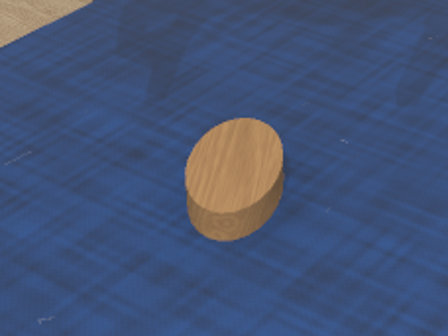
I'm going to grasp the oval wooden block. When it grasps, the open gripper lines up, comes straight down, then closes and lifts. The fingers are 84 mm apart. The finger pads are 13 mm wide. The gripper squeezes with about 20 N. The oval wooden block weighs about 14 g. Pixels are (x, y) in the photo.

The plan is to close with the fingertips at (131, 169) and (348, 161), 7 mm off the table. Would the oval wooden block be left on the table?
No
